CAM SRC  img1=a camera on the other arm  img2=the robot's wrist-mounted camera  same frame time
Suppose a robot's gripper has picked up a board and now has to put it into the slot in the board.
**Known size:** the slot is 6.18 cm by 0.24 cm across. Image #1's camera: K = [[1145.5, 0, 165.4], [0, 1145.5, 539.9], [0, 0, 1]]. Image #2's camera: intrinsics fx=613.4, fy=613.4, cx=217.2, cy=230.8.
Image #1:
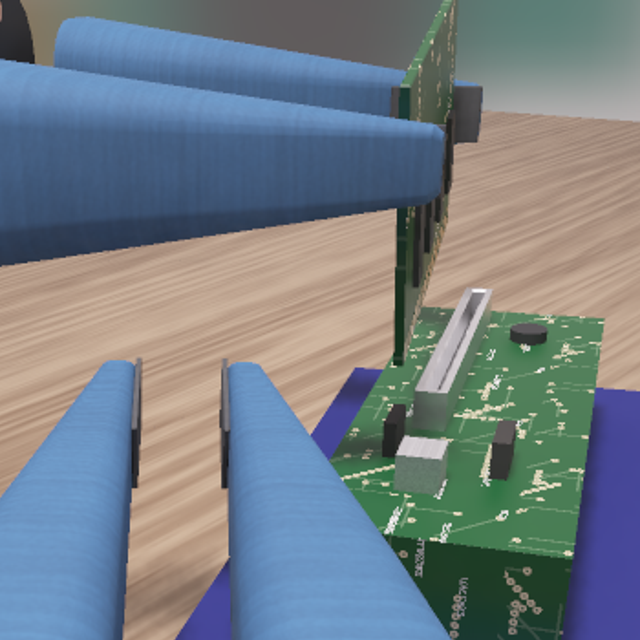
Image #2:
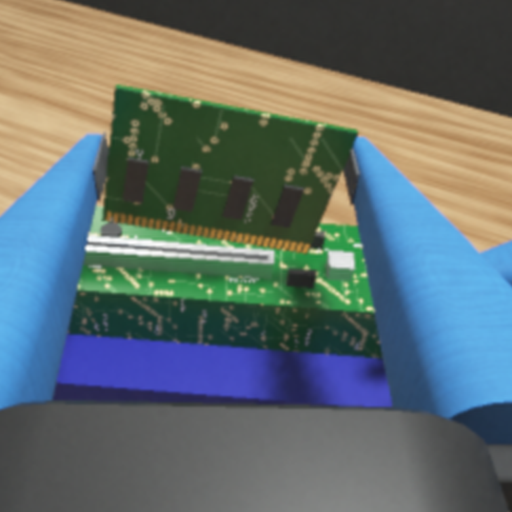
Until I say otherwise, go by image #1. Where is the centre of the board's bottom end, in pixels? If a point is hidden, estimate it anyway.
[423, 287]
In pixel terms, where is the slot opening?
[458, 333]
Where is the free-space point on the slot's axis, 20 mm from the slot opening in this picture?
[466, 229]
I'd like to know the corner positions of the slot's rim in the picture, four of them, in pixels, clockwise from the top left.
[473, 290], [484, 291], [439, 388], [425, 387]
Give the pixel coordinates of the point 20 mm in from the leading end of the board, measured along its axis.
[427, 179]
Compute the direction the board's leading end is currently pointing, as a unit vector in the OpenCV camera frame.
[0.10, 0.80, 0.59]
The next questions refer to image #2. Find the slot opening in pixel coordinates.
[169, 249]
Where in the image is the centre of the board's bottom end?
[206, 236]
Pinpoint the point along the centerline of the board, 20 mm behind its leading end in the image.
[220, 183]
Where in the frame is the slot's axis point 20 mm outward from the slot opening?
[169, 200]
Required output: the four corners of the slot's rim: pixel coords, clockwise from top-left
[73, 239], [267, 254], [267, 259], [71, 244]
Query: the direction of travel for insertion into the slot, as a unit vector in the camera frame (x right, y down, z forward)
[-0.05, 0.74, 0.67]
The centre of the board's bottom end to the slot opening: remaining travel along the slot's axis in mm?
12 mm
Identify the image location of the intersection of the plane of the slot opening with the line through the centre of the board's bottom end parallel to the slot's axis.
[205, 264]
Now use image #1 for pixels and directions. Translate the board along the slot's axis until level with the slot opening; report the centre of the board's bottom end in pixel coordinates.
[419, 350]
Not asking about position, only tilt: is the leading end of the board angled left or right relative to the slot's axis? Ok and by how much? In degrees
Right, 1°
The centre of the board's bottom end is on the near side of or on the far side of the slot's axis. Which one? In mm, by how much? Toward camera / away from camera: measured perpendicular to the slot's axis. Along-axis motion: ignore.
Near side, 11 mm
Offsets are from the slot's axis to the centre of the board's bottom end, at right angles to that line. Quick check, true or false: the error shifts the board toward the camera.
True
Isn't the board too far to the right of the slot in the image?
No
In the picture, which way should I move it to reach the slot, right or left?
right
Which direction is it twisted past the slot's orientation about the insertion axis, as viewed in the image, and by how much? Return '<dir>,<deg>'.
counterclockwise,2
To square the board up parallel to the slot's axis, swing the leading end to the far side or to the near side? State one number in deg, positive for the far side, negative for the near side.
-9
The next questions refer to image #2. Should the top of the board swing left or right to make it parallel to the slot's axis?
Left
